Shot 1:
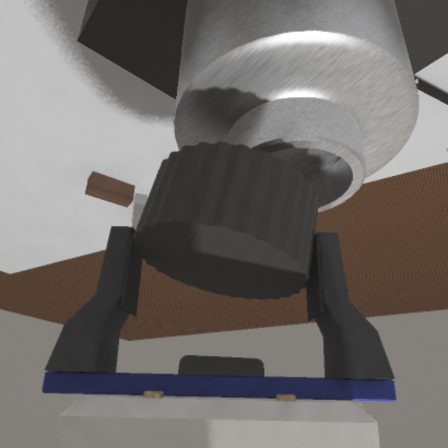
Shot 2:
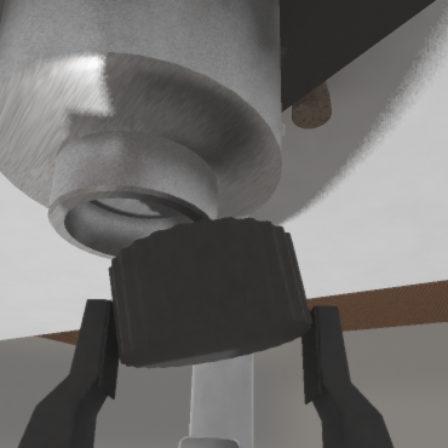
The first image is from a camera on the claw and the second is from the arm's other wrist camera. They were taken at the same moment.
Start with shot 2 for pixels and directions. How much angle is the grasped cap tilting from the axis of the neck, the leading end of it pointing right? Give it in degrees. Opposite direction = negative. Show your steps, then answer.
Leading end at (202, 262)
20 mm back along its center line: (213, 322)
If it were straight, that would be at (199, 323)
The difference has a component of 13.0 px right
At about 3.22 px/mm, that's 13.0 / 3.22 = 4.0 mm
Its tail end leans asin(4.0 / 20) = 12° that way, so its leading end points left
=> -12
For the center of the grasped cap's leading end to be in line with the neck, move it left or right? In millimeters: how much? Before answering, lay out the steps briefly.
Leading end at (202, 262), neck at (134, 234)
Gap along the axis ≈ 8.2 mm
Pushed straight on, it lands at (203, 239)
Its miss has a component of 68.5 px right
Scale that way ≈ 3.11 px/mm
Offset = 68.5 / 3.11 = 22.0 mm
=> left, 22.0 mm
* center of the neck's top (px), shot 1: (293, 184)
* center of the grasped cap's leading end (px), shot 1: (236, 197)
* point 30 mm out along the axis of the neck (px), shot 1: (298, 257)
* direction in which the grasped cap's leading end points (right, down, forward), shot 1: [0.22, -0.87, 0.43]
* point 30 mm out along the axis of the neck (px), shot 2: (127, 324)
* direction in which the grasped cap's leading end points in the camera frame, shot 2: [-0.18, -0.95, 0.25]
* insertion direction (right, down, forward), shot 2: [0.02, -0.96, 0.27]
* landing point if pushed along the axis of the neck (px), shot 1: (236, 178)
